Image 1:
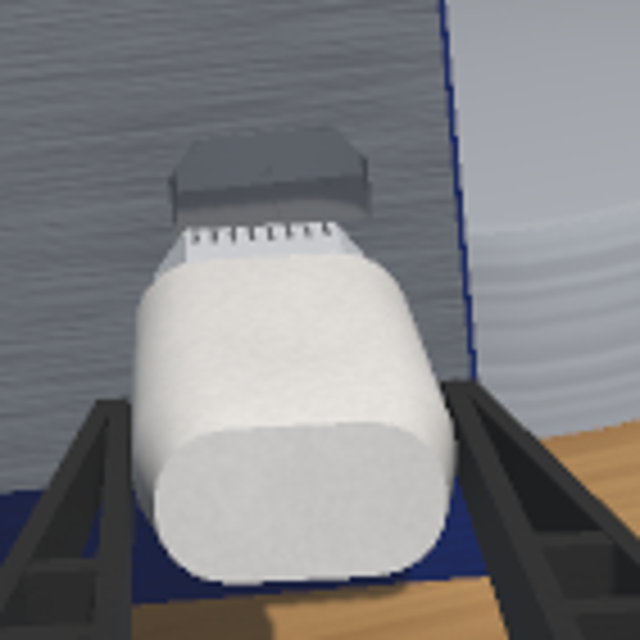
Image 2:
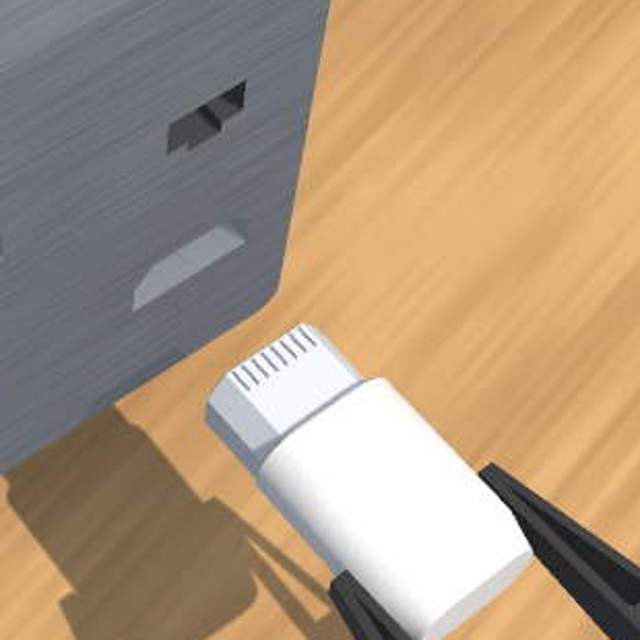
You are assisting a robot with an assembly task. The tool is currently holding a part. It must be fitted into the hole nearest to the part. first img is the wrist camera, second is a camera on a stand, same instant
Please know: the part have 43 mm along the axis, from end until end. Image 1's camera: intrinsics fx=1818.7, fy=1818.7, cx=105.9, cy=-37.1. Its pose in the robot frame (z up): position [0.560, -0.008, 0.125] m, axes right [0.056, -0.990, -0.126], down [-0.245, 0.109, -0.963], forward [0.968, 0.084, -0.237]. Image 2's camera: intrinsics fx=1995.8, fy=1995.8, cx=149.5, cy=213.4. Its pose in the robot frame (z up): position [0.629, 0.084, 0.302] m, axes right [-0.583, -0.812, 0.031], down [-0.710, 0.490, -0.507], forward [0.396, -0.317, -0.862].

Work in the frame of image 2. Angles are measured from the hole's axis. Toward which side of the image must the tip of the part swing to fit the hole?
Right
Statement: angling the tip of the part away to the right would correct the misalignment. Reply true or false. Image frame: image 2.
true
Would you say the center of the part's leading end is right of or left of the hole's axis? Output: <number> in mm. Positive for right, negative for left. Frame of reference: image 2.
-2
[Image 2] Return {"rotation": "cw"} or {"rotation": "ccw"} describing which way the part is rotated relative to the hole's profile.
{"rotation": "cw"}
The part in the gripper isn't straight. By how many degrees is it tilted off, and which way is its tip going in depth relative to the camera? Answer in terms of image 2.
2.2°, tip away from the camera
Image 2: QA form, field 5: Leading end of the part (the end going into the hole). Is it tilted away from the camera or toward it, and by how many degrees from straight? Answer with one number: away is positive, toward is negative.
2.2°
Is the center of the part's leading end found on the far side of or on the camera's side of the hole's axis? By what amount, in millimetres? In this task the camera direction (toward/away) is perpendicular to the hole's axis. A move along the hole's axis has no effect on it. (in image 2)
2 mm to the far side
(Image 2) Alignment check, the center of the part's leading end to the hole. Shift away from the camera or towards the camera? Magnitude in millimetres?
2 mm towards
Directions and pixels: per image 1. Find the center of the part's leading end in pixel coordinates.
(262, 276)
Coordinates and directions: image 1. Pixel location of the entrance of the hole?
(268, 179)
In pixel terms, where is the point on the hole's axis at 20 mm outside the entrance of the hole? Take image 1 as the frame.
(274, 260)
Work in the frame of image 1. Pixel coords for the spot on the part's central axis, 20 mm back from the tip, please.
(277, 365)
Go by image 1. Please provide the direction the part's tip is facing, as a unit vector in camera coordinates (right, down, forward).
[0.02, -0.19, 0.98]
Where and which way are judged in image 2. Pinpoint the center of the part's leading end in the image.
(260, 365)
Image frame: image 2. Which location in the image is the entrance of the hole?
(192, 258)
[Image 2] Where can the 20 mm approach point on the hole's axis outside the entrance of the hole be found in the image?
(279, 365)
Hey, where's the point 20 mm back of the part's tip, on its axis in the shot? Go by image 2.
(356, 470)
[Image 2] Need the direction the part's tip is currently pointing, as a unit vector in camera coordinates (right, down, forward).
[-0.61, -0.66, 0.43]
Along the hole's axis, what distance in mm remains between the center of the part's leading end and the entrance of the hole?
18 mm
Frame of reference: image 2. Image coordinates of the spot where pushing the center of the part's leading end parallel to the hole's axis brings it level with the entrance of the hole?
(183, 271)
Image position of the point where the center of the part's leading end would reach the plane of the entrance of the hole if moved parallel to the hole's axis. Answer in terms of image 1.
(257, 203)
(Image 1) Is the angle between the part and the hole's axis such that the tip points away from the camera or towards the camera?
Away
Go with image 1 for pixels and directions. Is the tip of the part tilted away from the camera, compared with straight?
Yes
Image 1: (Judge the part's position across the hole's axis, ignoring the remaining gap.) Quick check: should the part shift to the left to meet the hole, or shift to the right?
It should shift to the right.
